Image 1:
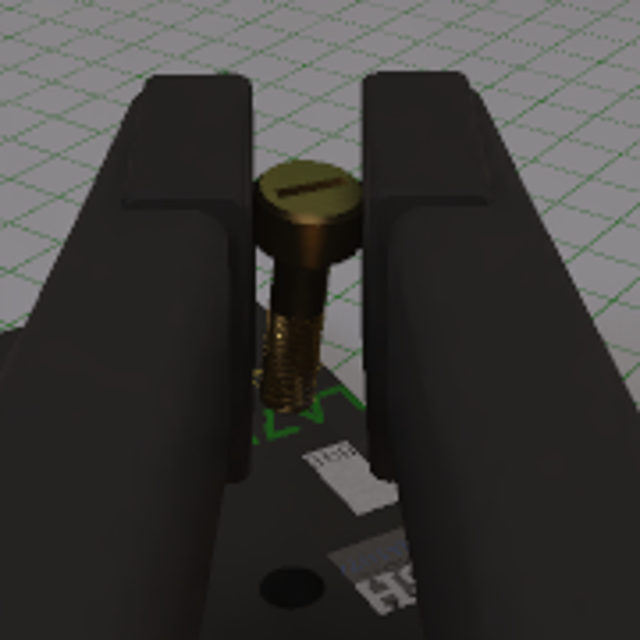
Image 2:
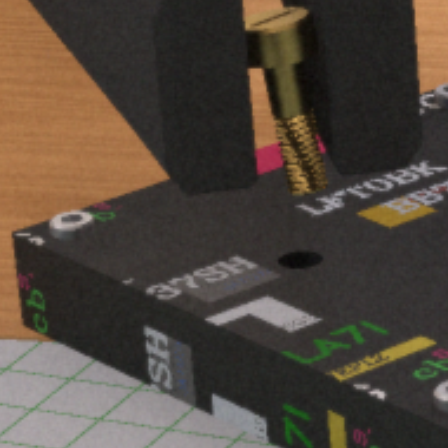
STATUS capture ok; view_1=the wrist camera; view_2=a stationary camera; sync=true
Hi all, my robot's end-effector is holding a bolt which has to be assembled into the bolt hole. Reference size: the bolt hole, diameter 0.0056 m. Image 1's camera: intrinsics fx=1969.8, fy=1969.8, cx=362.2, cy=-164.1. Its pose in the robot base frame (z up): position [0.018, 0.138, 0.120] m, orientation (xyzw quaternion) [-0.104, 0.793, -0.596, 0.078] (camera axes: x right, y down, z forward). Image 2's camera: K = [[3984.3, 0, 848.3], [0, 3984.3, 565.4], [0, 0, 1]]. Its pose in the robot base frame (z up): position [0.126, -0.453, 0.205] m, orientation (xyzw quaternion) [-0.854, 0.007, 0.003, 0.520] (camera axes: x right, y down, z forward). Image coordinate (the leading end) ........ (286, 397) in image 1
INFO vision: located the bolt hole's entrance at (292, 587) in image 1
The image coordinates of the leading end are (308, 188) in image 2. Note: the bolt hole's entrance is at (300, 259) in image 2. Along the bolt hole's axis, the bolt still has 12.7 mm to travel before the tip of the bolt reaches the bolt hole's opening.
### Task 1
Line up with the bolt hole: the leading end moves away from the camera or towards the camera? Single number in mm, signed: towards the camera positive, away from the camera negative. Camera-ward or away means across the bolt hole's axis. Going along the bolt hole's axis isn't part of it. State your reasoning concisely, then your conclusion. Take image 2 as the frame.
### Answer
Image 2: leading end at (308, 188), bolt hole at (300, 259)
Image 1: leading end at (286, 397), bolt hole at (292, 587)
Let g be the gap along the axis, d the offset away from image 2's camera, and s the offset to the right in image 2
s ≈ 1.7 mm
In image 2 it looks 8.5 mm out along the axis: 0.92 g + 0.38 d = 8.5
In image 1 it looks 15.4 mm out along the axis: 0.8 g - 0.59 d + 0.1 s = 15.4
Solving: g = 12.8 mm, d = -8.5 mm
=> -8.5
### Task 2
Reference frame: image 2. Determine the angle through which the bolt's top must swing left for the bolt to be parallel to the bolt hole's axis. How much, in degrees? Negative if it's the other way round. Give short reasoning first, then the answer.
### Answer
Leading end at (308, 188)
20 mm back along its center line: (274, 29)
If it were straight, that would be at (295, 30)
The difference has a component of 20.9 px left
At about 8.53 px/mm, that's 20.9 / 8.53 = 2.5 mm
Its top leans asin(2.5 / 20) = 7° that way, so its leading end points right
=> -7
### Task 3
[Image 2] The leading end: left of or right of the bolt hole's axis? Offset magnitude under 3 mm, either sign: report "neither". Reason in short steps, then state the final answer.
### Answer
Leading end at (308, 188), bolt hole at (300, 259)
Gap along the axis ≈ 12.7 mm
Pushed straight in, it lands at (316, 285)
Its miss has a component of 13.9 px right
Scale that way ≈ 8.21 px/mm
Offset = 13.9 / 8.21 = 1.7 mm
=> neither
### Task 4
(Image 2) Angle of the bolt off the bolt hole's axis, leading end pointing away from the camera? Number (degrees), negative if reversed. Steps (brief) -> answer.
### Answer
If it were straight, the bolt would be seen about 68° from end-on
It's seen about 73° from end-on
Its top leans 73 - 68 = 5° away from the camera, so its leading end points towards the camera
=> -5
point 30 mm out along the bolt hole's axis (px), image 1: (288, 267)
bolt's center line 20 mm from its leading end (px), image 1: (309, 200)
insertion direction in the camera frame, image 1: [0.00, 0.96, 0.28]
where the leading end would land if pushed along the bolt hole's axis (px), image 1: (287, 524)
